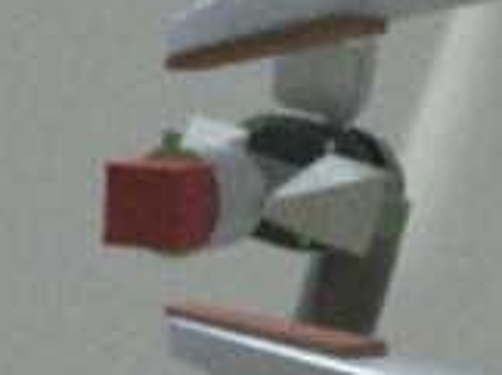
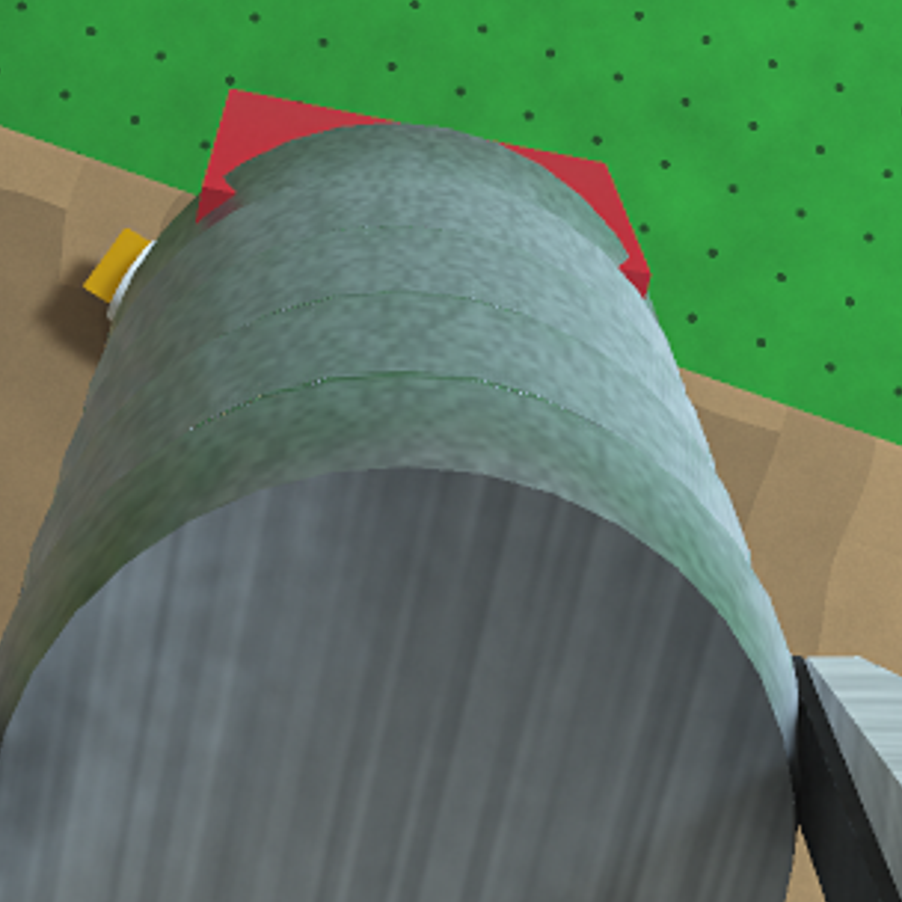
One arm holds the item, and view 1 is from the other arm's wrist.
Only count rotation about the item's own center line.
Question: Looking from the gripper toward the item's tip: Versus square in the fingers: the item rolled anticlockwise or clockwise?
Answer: clockwise

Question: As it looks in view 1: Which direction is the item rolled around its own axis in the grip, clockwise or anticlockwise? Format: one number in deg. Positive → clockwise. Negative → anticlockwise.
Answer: -12

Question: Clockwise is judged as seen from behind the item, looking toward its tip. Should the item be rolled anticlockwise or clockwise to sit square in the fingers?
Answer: anticlockwise
